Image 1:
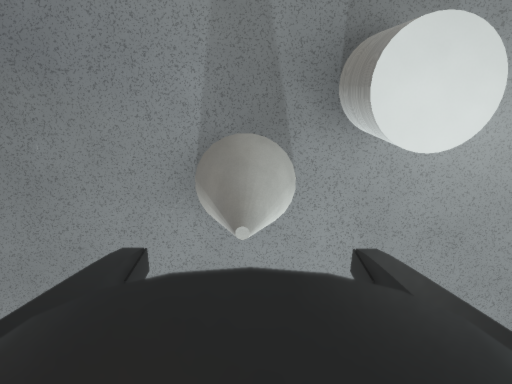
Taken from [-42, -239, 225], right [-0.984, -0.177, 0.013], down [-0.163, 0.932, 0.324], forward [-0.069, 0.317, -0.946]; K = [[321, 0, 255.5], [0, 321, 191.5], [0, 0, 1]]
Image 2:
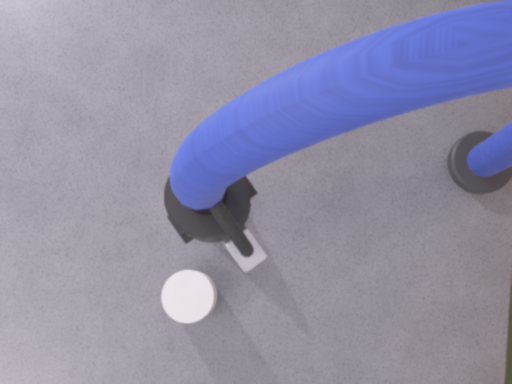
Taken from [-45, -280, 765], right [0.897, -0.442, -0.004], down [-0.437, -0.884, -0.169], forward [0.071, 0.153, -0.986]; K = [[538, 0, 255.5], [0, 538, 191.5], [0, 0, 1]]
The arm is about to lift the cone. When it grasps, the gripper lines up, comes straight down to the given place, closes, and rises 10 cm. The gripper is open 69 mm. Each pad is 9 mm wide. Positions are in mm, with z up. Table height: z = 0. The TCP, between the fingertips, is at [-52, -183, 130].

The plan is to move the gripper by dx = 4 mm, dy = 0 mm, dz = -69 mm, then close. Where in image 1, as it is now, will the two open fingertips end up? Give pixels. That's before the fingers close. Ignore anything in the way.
[180, 190] and [307, 191]

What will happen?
A finger catches its edge, and pushes it aside.

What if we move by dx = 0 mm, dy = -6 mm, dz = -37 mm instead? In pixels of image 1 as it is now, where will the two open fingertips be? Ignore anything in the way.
[175, 203] and [330, 204]

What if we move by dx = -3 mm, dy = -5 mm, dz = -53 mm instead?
[188, 195] and [328, 195]
